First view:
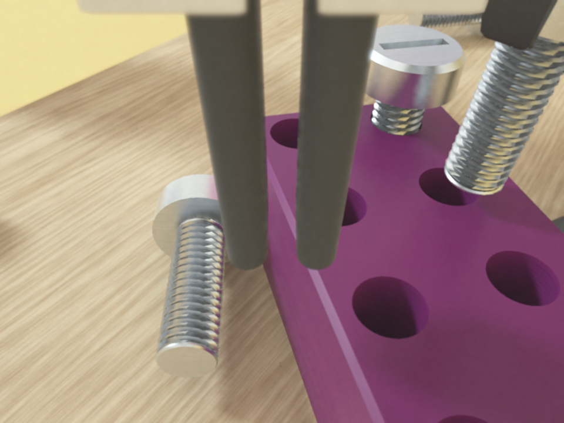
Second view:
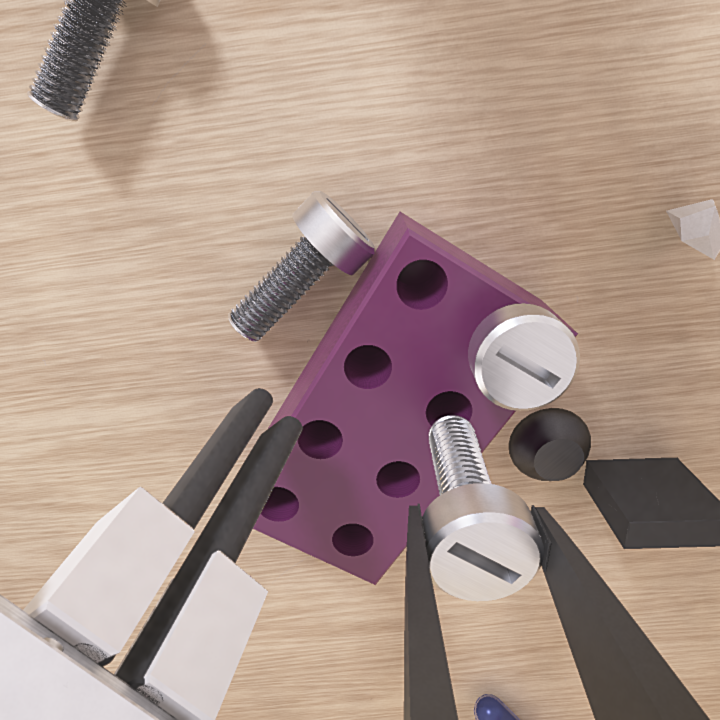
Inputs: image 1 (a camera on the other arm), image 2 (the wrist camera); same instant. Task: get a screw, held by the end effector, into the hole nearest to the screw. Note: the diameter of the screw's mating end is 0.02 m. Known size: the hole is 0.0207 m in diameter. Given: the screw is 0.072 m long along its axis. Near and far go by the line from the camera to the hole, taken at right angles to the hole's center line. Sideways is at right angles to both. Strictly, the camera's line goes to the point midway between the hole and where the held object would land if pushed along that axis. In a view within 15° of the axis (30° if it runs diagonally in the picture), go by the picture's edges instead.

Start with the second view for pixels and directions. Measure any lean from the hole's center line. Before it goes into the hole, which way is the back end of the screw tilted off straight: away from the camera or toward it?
The back end is tilted 3° away from the camera.

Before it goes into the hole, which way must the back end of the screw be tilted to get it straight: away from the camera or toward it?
The back end must be tilted 3° toward the camera.

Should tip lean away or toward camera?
away

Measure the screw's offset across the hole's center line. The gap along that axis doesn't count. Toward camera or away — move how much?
6.1 mm toward the camera.

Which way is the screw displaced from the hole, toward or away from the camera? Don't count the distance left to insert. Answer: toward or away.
away

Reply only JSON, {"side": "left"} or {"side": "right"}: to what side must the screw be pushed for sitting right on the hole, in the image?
{"side": "right"}
